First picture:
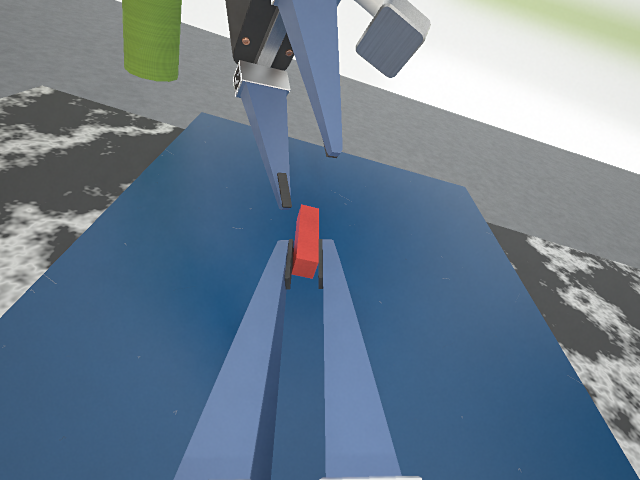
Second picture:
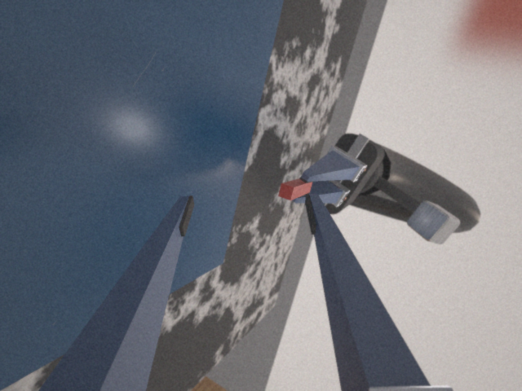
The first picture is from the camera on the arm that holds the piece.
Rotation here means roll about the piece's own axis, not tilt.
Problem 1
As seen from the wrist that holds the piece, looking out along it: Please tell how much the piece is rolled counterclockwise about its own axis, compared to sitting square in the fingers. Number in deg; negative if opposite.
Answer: -16
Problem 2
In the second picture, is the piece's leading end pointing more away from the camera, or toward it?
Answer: Toward
